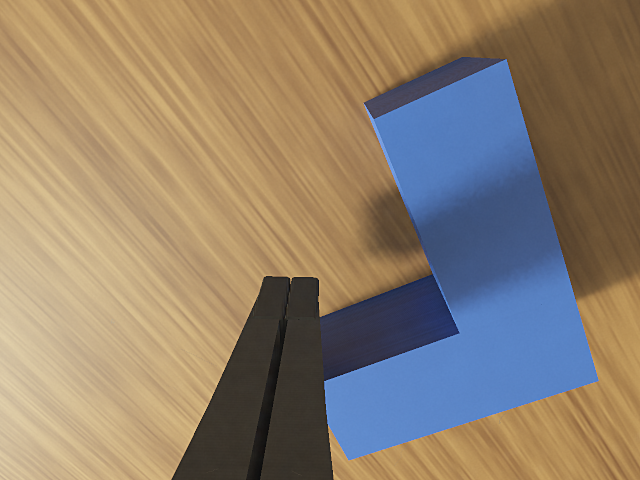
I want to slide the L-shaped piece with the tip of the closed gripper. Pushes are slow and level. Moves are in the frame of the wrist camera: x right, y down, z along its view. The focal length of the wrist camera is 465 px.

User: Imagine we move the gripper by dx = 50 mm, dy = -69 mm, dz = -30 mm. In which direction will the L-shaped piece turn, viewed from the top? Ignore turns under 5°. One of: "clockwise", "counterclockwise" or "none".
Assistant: clockwise

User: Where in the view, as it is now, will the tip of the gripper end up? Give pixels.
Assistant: (500, 24)
